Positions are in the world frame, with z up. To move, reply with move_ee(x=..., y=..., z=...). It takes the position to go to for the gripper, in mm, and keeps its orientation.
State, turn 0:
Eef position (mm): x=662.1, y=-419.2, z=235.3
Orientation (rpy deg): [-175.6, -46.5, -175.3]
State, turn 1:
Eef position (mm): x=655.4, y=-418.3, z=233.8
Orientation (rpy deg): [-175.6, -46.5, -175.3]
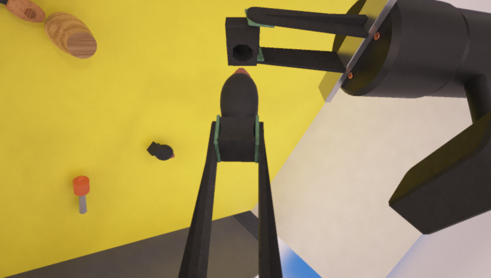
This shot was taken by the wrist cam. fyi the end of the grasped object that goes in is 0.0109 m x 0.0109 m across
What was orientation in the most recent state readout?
[-175.6, -46.5, -175.3]
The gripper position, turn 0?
x=662.1, y=-419.2, z=235.3
